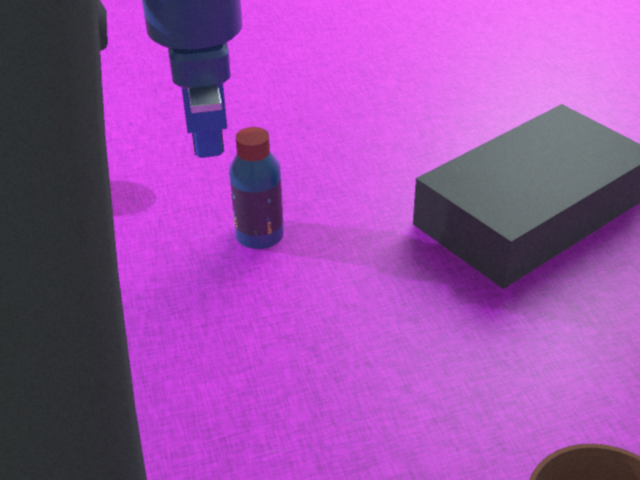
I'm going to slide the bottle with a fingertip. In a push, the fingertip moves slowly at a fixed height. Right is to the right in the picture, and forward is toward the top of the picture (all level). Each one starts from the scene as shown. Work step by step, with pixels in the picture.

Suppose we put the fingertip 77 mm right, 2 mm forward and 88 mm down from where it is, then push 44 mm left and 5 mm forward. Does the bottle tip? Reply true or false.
Center of mass: (256, 192)
Path: (305, 231) to (256, 228)
The push is 6 mm up, and the edge of the base is 22 mm past the center of mass.
Tipping takes table friction over about 3.7, and most tables have less.
Answer: false

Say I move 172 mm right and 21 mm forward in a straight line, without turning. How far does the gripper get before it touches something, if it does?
Path of the gripper's tip: (209, 151) to (416, 134)
Height above the table: 94 mm to 94 mm
After 10 mm, a finger hits the bottle at (236, 147).
Answer: About 10 mm
